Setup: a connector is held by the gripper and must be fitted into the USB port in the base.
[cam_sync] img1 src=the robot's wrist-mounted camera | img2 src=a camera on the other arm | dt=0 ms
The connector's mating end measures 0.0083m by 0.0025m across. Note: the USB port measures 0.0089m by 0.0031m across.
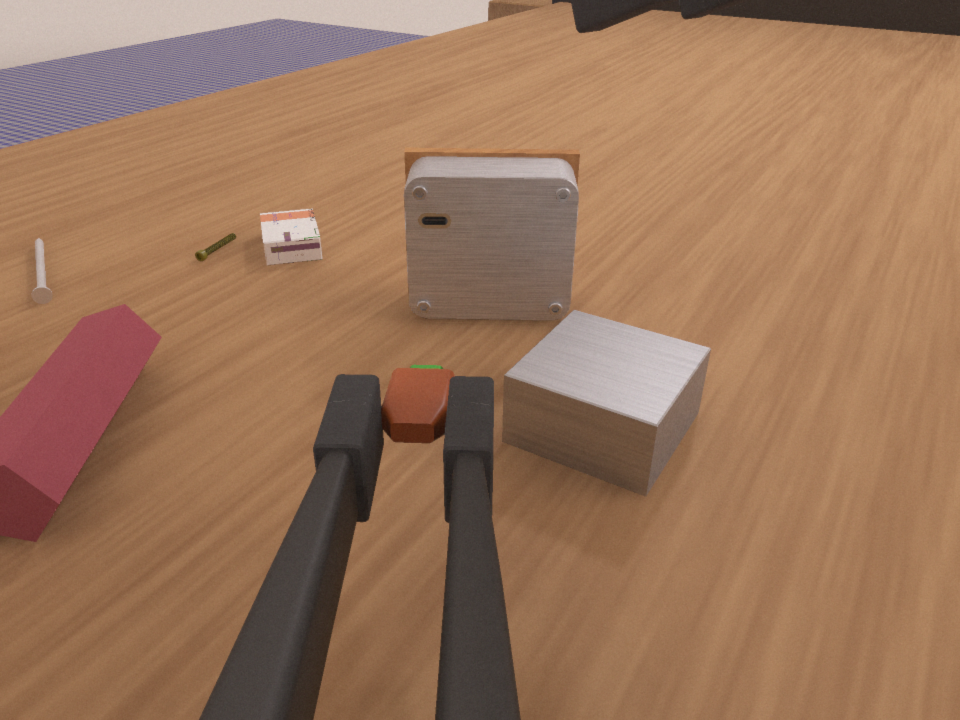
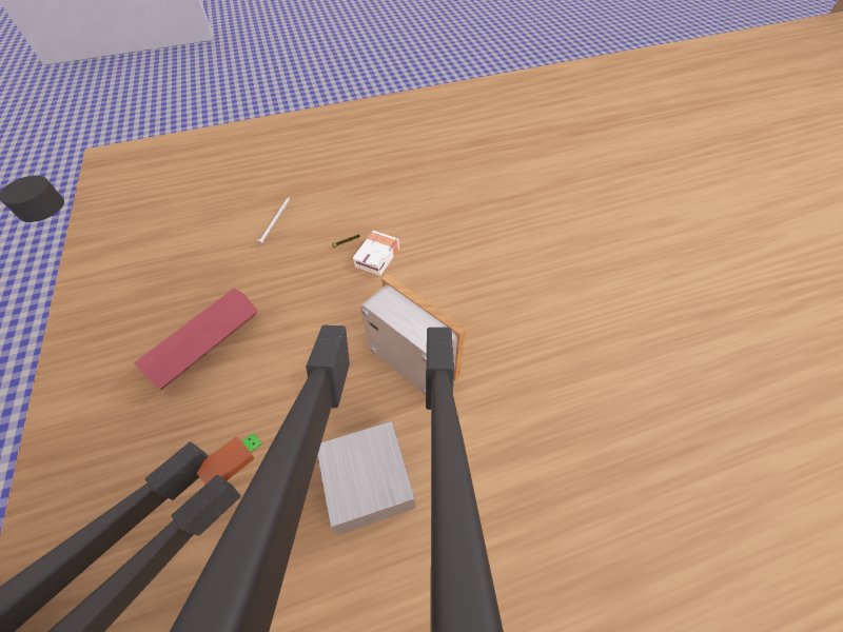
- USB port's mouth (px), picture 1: (434, 220)
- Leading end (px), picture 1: (426, 369)
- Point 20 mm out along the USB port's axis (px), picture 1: (430, 244)
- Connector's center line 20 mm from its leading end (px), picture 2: (222, 465)
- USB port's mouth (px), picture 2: (373, 325)
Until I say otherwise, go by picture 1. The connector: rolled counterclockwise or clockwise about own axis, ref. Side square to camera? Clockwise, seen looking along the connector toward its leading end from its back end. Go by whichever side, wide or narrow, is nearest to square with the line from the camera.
Counterclockwise
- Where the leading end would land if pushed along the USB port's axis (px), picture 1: (446, 227)
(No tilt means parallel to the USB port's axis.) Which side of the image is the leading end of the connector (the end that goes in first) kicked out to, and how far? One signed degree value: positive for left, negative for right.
-2°
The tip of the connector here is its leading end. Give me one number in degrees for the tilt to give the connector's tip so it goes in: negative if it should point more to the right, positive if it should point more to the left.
+2°
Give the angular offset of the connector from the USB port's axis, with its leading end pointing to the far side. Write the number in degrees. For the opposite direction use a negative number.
7
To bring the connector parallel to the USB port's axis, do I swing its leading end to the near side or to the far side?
Near side
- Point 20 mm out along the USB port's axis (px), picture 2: (349, 347)
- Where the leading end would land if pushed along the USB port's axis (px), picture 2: (378, 331)
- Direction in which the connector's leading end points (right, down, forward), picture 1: [0.04, -0.41, 0.91]
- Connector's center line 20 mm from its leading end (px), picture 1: (417, 408)
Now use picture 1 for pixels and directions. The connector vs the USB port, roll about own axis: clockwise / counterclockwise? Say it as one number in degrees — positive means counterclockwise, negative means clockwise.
0
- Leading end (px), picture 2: (257, 438)
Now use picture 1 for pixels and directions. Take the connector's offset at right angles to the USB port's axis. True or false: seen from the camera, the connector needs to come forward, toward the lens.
True
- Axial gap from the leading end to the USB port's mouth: 89 mm
